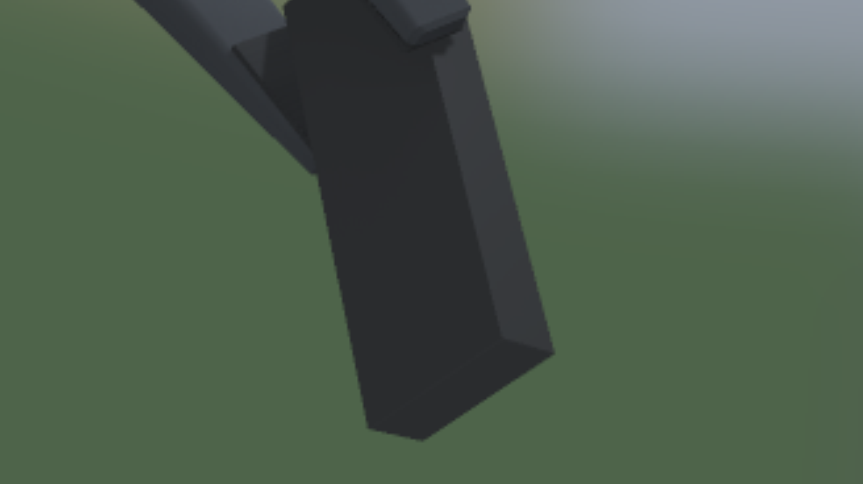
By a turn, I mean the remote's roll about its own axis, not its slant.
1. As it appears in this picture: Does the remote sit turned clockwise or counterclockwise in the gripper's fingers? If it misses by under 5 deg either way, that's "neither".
Clockwise
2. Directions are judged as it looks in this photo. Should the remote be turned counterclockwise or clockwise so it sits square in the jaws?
Counterclockwise
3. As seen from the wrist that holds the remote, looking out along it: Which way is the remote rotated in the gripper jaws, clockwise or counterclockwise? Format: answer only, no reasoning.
Counterclockwise
